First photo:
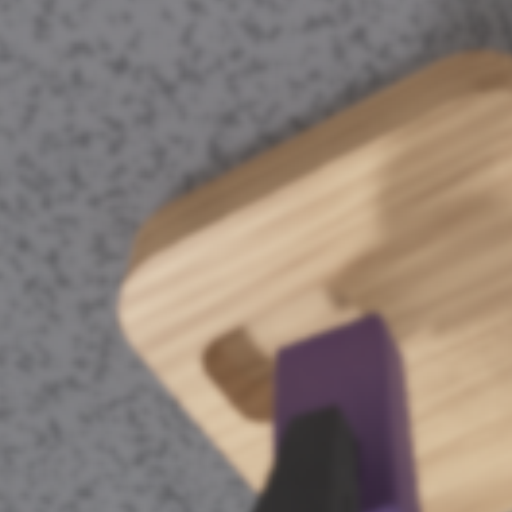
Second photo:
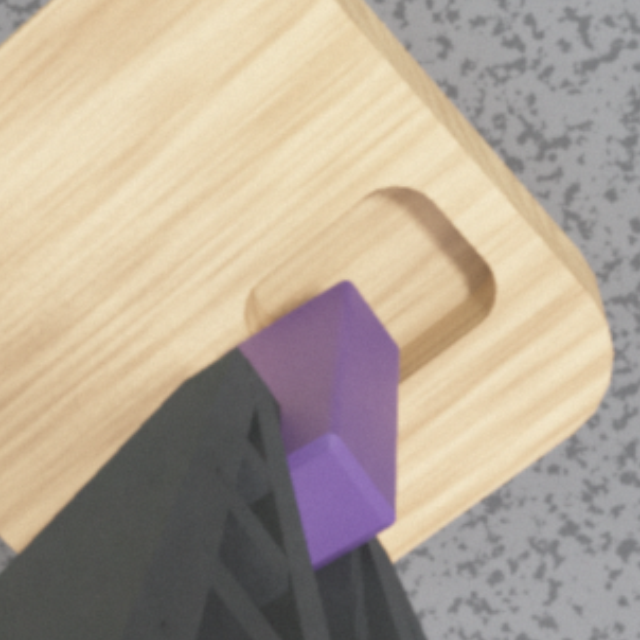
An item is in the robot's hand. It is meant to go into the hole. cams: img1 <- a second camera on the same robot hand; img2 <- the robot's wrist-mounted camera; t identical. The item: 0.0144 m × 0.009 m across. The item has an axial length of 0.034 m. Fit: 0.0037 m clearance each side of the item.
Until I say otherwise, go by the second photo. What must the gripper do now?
Twist the item 7 degrees counterclockwise, as seen from its tail end. Move the item 4.8 mm right and 4.6 mm to the near side. Then push it straight in.
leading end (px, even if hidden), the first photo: [340, 350]
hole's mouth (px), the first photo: [293, 359]
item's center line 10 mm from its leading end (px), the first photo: [342, 404]
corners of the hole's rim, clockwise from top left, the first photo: [186, 351], [334, 278], [398, 367], [255, 434]
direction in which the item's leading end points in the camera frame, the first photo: [-0.05, -0.49, 0.87]
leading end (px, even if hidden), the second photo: [311, 350]
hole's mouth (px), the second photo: [369, 302]
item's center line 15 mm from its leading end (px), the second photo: [301, 420]
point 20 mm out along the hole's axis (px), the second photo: [361, 393]
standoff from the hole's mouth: 2.2 mm
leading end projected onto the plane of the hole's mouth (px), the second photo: [313, 341]
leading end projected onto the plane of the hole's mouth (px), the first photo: [339, 340]
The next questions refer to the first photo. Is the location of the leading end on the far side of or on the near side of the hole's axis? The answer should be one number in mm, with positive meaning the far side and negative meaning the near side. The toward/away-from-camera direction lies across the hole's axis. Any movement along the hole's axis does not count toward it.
-2.9
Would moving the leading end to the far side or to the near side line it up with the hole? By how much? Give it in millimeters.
2.9 mm to the far side
